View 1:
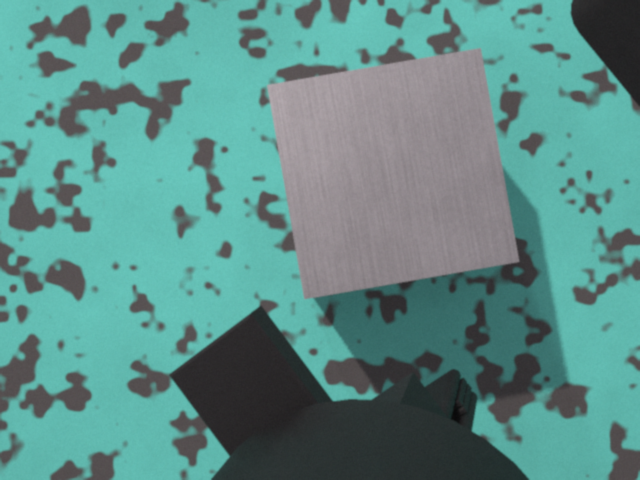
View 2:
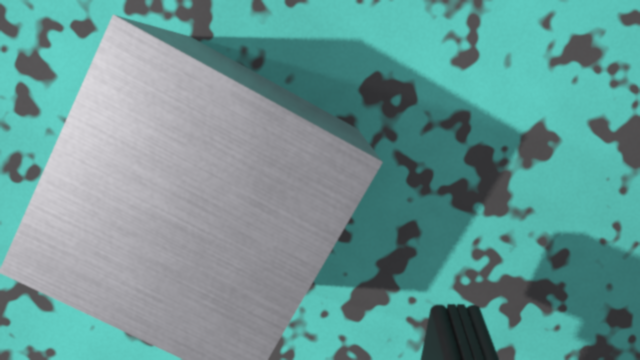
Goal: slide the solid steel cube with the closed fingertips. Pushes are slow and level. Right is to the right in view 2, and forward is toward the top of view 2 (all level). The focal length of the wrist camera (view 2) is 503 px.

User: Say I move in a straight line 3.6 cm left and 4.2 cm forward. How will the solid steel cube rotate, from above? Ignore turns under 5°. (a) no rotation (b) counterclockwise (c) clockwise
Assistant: b
